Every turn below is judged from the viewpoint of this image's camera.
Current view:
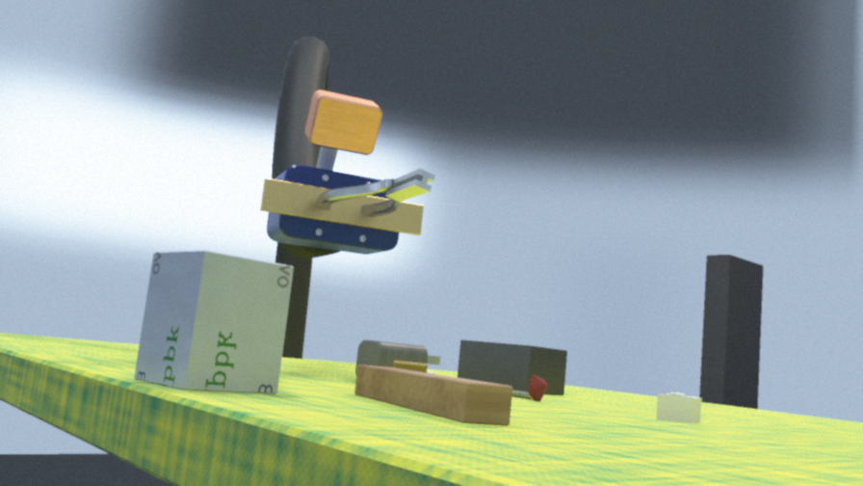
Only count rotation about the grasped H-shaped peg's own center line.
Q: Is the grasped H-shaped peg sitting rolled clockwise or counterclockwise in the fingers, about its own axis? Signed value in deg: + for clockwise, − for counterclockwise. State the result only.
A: +13
